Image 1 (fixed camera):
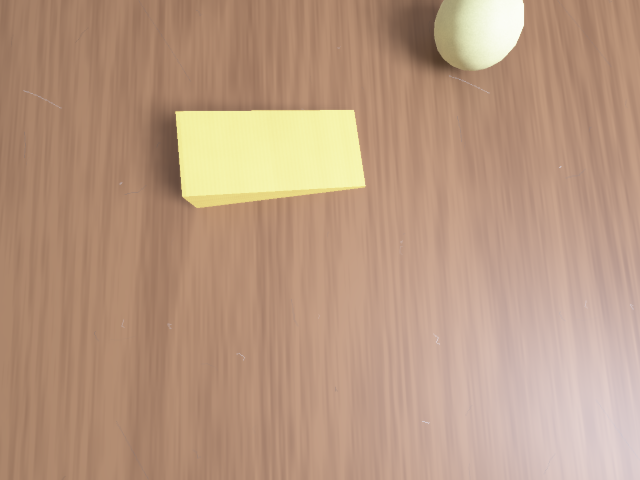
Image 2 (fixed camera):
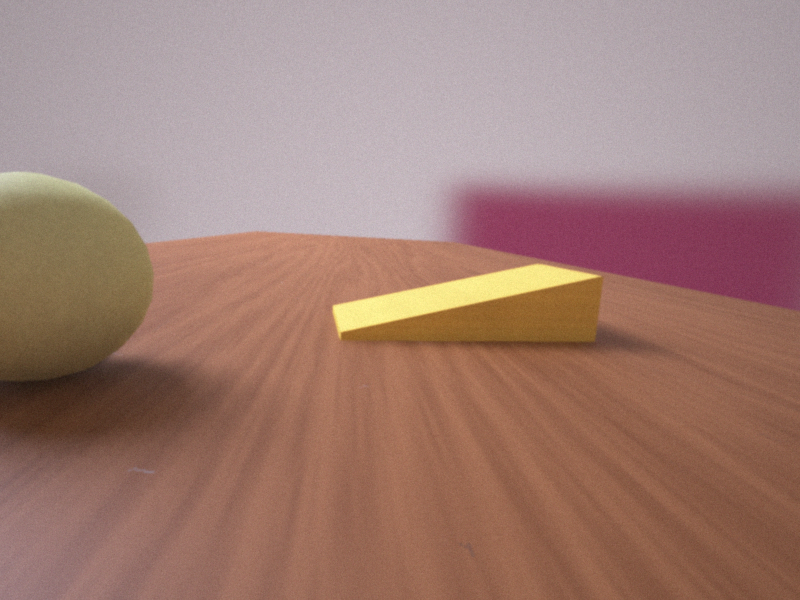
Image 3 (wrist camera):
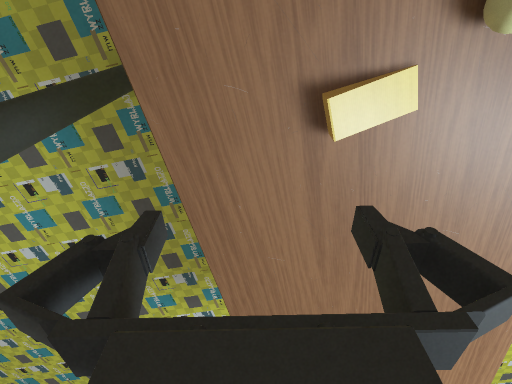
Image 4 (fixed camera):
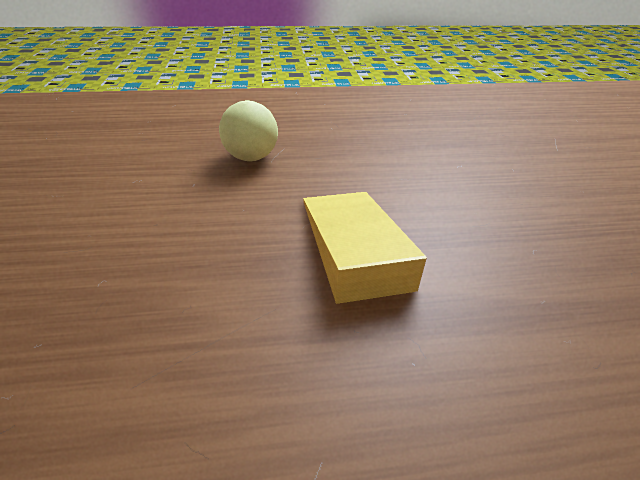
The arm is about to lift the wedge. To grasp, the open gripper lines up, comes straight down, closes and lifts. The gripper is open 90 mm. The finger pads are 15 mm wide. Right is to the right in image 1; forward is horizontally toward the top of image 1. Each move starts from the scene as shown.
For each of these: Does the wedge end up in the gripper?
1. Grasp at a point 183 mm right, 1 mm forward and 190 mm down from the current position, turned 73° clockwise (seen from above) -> No
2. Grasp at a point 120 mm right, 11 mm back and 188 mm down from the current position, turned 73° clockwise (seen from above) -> Yes
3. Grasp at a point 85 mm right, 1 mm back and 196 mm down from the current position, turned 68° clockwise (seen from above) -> Yes
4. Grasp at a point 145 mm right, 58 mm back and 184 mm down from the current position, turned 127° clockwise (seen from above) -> No
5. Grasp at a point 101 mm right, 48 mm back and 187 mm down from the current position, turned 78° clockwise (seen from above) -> No
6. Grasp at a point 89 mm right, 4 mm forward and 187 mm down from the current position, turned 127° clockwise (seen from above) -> No
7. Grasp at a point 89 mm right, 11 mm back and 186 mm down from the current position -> No
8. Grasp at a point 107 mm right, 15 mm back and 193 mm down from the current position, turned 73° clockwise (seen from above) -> Yes
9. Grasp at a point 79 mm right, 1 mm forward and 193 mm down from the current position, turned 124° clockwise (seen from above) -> No
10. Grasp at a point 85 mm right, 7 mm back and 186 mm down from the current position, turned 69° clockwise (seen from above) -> Yes
